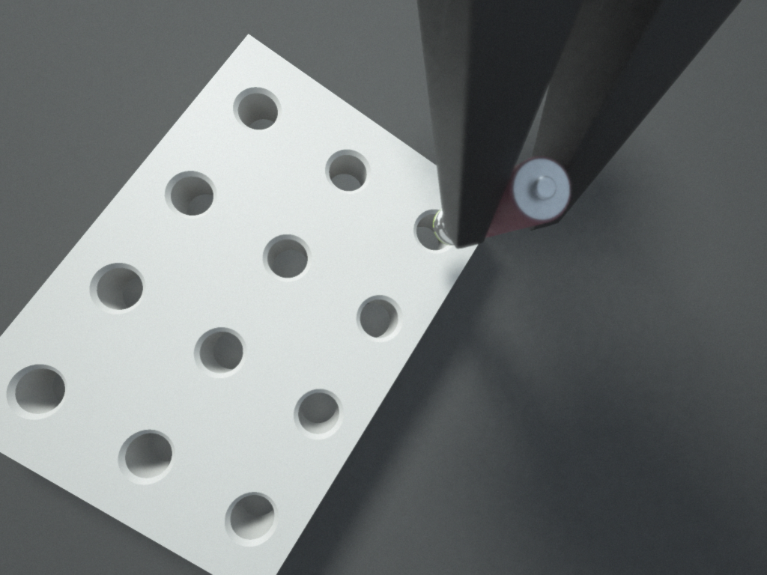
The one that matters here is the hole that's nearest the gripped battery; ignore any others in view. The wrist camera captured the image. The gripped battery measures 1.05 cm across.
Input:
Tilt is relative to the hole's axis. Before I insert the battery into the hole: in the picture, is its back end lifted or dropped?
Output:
Dropped
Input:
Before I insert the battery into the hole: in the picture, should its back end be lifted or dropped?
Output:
Lifted
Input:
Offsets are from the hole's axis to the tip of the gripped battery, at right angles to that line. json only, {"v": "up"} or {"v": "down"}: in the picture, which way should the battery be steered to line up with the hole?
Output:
{"v": "up"}
